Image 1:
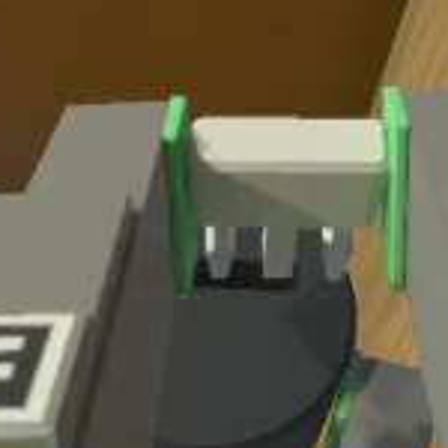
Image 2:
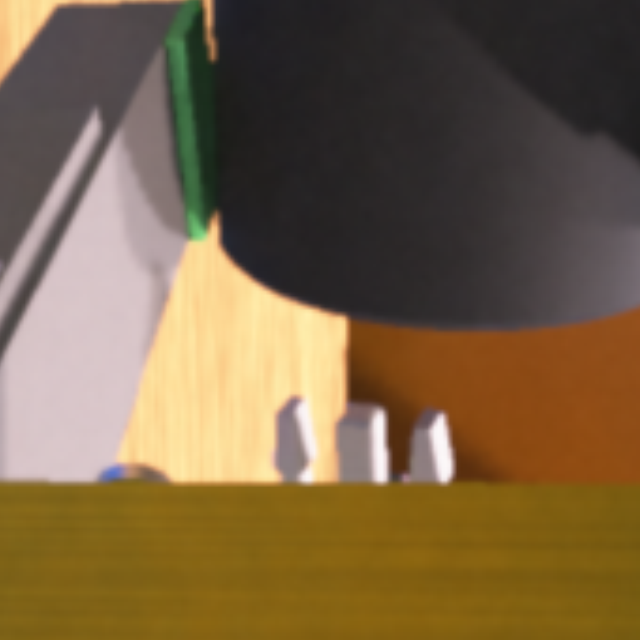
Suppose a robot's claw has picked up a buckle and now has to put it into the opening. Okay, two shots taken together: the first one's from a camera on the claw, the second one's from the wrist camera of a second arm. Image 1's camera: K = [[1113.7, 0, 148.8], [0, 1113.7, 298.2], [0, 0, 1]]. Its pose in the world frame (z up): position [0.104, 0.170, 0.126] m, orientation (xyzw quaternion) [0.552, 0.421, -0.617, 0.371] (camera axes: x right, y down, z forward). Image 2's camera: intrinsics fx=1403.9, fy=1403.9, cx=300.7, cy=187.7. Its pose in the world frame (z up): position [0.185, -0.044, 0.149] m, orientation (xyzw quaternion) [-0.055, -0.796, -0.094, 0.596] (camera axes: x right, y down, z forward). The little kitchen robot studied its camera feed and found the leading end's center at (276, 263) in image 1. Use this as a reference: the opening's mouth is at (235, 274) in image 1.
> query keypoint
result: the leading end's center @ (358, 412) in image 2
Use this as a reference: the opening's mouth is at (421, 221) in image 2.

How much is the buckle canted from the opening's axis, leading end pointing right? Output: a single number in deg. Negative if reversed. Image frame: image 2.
-3

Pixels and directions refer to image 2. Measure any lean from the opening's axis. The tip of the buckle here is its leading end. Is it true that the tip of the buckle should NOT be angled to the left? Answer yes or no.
yes

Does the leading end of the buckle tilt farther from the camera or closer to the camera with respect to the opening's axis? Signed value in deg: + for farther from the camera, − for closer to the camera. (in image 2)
1

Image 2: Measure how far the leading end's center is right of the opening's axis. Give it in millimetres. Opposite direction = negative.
-7.1

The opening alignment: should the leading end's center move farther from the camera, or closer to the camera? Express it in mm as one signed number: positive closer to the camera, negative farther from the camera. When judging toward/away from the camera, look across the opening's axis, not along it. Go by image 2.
-7.6

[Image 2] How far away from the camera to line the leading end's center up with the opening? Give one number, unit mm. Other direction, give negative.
7.6
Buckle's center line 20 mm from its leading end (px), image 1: (284, 191)
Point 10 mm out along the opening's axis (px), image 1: (240, 245)
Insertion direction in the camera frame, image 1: [-0.01, 0.46, 0.89]
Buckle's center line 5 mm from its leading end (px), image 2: (360, 451)
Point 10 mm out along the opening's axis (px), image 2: (419, 300)
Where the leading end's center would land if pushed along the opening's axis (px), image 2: (358, 242)
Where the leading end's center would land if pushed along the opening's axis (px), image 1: (262, 324)

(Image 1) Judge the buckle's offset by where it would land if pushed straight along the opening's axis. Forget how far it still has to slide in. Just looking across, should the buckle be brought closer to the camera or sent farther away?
farther away

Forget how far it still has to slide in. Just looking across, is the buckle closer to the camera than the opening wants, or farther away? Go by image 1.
closer
